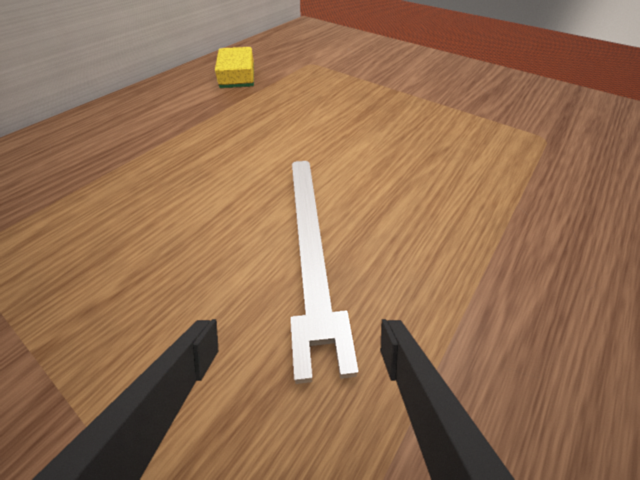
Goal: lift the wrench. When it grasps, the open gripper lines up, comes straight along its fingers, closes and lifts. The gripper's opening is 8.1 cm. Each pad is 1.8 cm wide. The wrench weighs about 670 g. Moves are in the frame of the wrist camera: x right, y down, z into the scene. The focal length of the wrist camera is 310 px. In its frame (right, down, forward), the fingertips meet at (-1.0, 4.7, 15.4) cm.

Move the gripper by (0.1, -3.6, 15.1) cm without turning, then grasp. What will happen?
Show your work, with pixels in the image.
Open fingertips: (269, 251) and (351, 251)
Their height above the table: 1.5 cm
Way in: clear.
The fingers overlap it by 0.7 cm from their tips.
Width at the pads: 2.3 cm
Once gripped, the pads press on it about 10° from head-on.
Weight: about 670 g
Center of mass: (311, 253)
The pads can hold that.
Answer: It's held firmly, and lifts cleanly.
